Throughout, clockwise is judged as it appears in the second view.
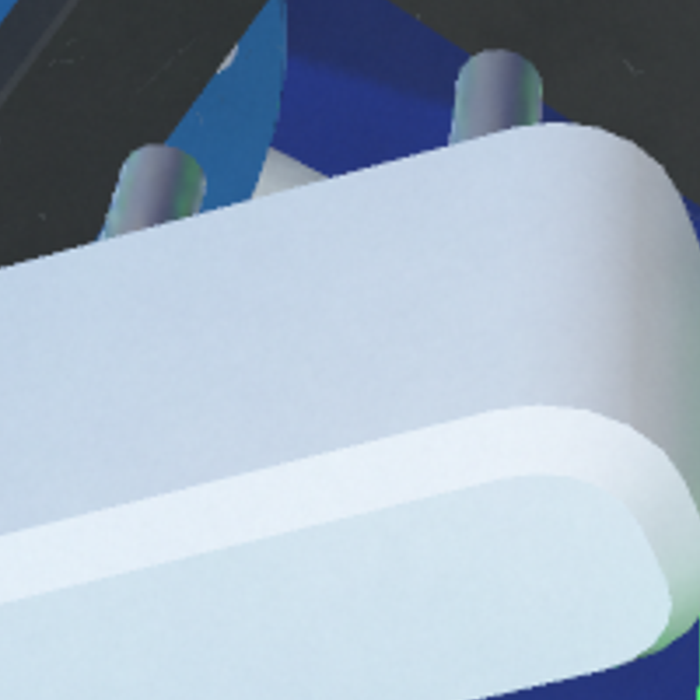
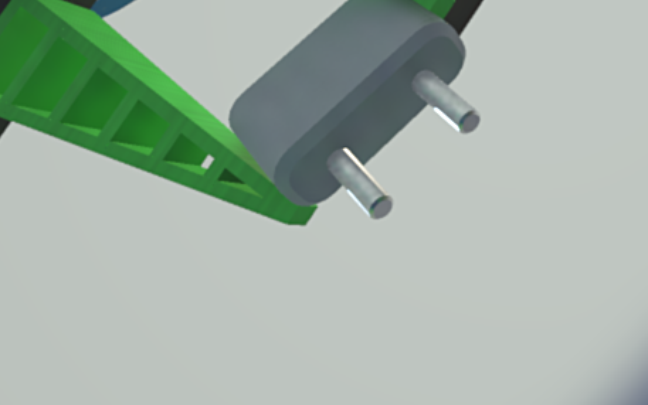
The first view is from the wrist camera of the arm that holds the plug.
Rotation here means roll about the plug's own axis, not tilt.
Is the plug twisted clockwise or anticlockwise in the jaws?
Clockwise

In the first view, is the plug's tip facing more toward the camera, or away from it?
Away
